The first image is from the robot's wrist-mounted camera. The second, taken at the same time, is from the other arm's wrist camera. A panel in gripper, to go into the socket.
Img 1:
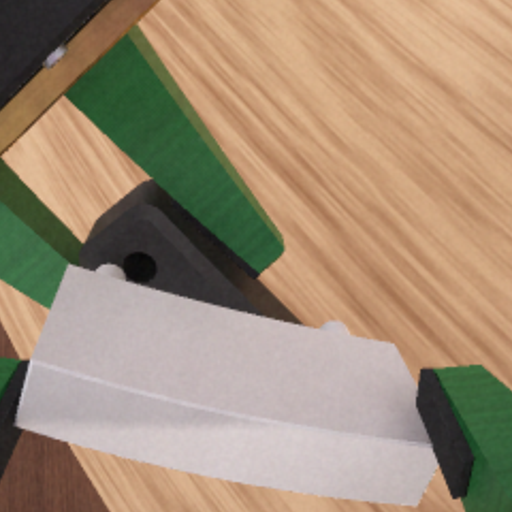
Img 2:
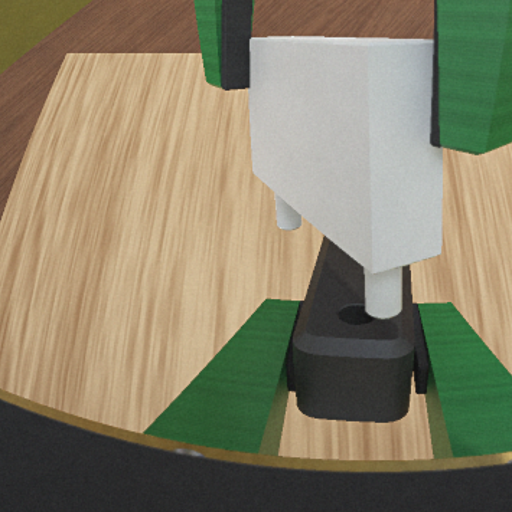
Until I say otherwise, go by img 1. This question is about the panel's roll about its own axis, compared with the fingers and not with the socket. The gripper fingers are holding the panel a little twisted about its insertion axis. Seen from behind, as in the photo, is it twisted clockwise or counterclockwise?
Clockwise
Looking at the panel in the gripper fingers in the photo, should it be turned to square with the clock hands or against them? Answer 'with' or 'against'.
against
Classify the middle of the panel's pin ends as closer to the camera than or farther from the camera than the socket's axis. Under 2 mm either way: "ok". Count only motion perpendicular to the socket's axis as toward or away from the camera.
Closer
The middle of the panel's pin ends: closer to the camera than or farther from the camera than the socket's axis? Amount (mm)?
8.4 mm closer
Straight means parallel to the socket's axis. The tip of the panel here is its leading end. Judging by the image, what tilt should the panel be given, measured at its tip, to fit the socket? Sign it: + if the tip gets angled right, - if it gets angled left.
3°
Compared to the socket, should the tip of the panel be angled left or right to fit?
Right.
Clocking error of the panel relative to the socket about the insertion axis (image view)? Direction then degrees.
CCW 32 deg
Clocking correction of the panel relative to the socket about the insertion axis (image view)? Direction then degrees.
CW 32 deg
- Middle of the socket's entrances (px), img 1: (217, 344)
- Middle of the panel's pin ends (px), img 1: (223, 307)
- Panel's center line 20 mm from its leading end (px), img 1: (228, 365)
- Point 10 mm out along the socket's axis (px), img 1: (215, 373)
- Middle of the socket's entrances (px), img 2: (364, 257)
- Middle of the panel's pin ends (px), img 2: (328, 262)
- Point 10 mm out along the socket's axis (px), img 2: (365, 211)
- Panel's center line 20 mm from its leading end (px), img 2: (323, 161)
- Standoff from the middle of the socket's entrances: 1.3 mm
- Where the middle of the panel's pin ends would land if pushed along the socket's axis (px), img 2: (328, 268)
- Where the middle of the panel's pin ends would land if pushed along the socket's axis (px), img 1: (223, 304)
